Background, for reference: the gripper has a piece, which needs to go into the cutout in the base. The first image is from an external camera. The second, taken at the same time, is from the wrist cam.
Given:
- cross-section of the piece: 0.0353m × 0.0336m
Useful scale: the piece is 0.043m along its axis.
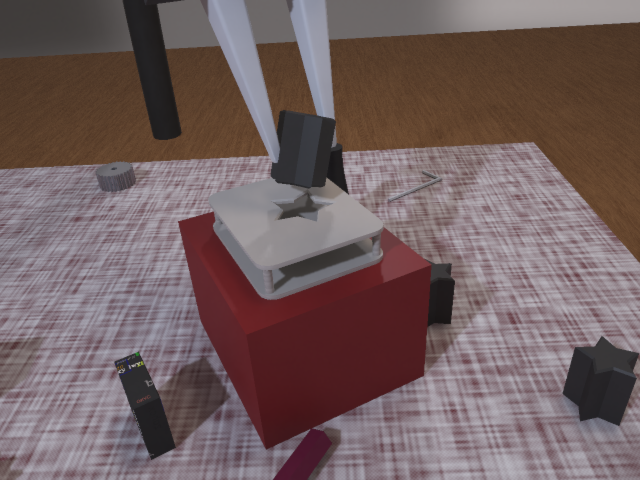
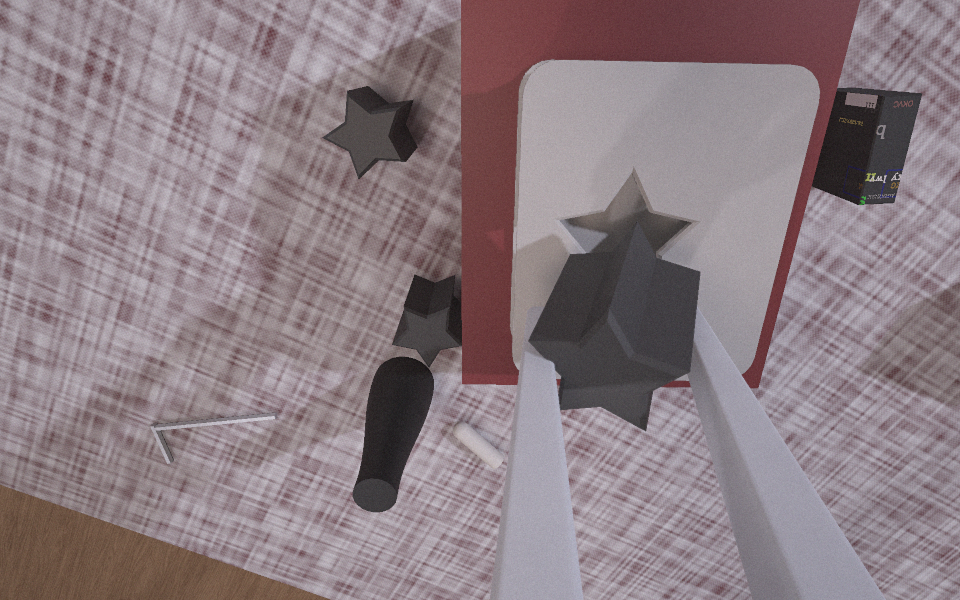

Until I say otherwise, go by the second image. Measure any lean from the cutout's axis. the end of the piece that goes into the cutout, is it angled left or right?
right
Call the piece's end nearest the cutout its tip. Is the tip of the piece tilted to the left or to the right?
The tip is tilted to the right.
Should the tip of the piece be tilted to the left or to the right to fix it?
The tip should be tilted to the left.
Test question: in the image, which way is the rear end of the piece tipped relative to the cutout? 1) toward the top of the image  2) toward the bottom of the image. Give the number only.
2
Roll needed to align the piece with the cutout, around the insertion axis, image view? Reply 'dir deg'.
cw 2
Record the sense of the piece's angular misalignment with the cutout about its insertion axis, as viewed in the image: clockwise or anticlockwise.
anticlockwise
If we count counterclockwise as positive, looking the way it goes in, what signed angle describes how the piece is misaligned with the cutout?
2°
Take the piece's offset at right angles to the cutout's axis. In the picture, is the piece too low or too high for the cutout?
It's too low in the picture.
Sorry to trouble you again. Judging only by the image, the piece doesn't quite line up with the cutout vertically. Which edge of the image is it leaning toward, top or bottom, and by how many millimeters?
Bottom, 6 mm
